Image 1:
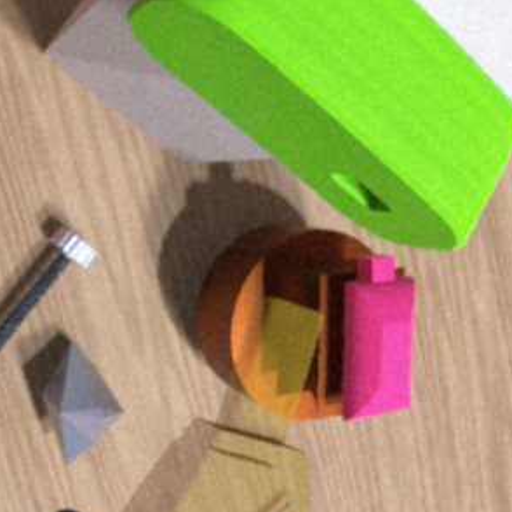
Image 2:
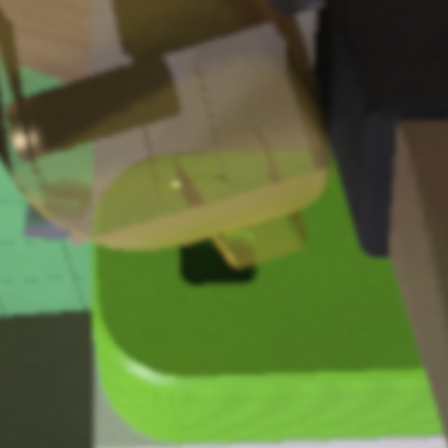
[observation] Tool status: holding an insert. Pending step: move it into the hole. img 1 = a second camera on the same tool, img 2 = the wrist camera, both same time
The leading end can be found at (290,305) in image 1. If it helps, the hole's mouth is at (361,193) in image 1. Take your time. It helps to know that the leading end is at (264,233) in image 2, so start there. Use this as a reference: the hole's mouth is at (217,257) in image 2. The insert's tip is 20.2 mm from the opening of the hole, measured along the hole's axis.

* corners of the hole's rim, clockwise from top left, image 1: (327,174), (351,174), (395,212), (369,210)
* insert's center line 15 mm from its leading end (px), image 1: (255,417)
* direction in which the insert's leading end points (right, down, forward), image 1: [0.32, -0.93, 0.20]
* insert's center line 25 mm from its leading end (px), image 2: (209,145)
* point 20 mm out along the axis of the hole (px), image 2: (223,177)
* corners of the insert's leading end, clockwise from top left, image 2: (222,219), (294,197), (308,247), (234,269)
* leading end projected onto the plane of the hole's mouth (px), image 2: (255,311)
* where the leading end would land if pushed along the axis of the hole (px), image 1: (368,177)
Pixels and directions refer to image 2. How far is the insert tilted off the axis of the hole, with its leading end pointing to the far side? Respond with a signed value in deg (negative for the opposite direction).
9
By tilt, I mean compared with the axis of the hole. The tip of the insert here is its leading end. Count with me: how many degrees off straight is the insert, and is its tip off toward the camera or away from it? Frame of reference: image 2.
9 degrees, away from the camera.
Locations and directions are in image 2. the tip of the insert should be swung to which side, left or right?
left
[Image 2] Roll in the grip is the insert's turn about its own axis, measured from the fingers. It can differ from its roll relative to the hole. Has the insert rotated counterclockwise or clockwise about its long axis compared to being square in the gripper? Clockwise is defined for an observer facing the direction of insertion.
counterclockwise
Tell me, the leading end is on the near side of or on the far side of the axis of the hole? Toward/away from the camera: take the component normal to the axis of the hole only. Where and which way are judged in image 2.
near side
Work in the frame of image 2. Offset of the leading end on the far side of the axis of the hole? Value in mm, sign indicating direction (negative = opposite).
-6
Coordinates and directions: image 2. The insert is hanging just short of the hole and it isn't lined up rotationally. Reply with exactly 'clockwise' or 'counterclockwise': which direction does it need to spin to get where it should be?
clockwise
